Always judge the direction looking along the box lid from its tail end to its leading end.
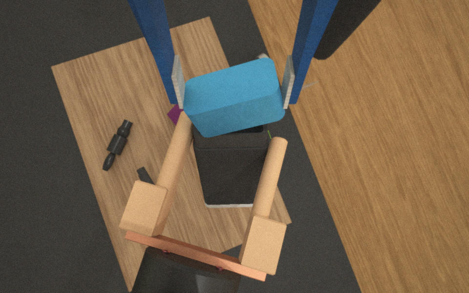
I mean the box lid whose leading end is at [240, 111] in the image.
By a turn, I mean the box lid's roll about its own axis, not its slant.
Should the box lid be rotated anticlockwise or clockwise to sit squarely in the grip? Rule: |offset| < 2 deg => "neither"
clockwise
